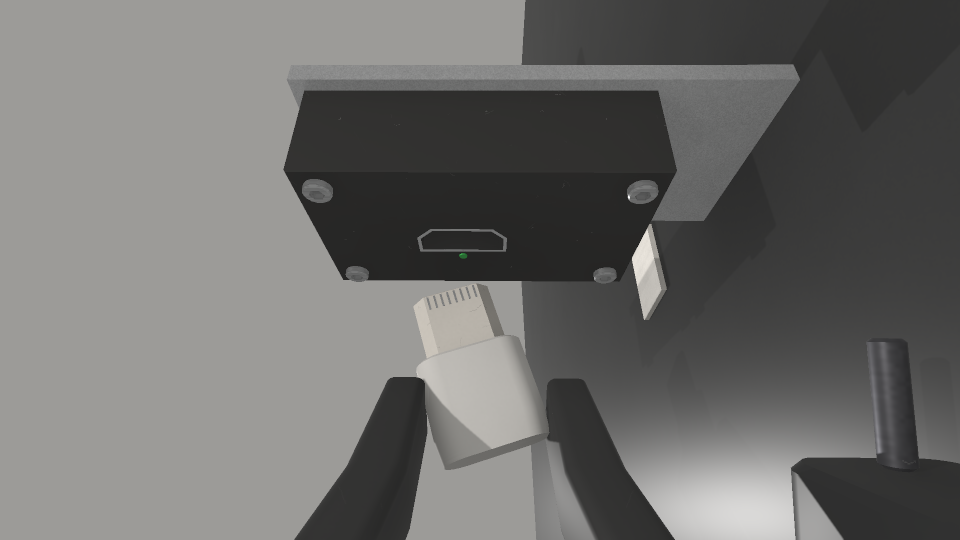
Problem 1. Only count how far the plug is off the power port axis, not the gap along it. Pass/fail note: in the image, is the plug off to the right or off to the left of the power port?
Off to the left

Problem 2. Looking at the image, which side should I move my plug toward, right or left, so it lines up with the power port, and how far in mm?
Right, 2 mm

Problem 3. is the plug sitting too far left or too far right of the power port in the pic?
too far left

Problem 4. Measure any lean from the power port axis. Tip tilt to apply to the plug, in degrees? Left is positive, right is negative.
-18°

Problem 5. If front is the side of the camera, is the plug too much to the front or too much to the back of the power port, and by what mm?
Too much to the back, 12 mm.

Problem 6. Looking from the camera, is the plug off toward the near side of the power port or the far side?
Far side

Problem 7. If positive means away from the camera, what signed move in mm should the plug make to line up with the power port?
-12 mm

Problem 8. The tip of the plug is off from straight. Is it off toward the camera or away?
away
